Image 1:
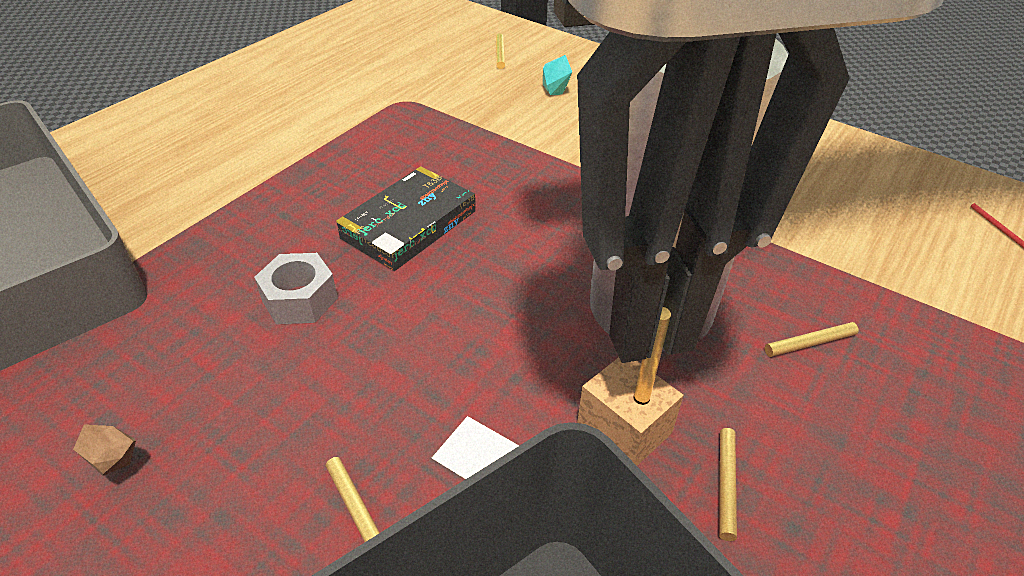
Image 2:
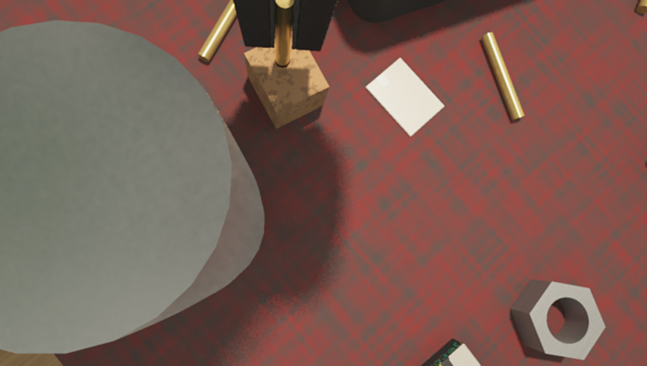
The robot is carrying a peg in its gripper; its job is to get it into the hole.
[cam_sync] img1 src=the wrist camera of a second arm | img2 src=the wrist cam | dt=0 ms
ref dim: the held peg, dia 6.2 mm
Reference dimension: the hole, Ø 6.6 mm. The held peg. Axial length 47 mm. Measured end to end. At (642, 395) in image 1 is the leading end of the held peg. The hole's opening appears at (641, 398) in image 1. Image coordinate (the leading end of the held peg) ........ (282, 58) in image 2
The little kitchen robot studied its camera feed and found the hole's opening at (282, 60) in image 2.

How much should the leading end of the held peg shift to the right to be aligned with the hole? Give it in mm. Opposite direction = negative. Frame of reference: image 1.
-0.1

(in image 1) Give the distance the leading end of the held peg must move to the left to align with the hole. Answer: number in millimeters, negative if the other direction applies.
+0.1

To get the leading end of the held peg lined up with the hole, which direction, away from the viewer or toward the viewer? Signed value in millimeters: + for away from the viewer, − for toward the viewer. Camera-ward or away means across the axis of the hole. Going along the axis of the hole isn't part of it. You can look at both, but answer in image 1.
+0.1
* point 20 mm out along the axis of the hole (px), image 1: (649, 365)
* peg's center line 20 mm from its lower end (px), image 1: (650, 363)
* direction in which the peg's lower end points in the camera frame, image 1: [-0.01, 0.71, 0.70]
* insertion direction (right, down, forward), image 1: [-0.02, 0.72, 0.70]
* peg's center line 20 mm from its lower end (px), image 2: (283, 37)
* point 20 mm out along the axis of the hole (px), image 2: (283, 39)
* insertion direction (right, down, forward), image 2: [-0.11, 0.14, 0.98]
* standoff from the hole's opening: 1.6 mm
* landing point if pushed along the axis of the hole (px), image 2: (282, 60)
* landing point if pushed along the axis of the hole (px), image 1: (641, 398)

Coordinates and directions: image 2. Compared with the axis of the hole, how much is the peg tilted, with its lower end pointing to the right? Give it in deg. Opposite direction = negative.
0

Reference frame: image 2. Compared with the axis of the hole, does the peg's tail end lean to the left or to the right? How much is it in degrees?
0°
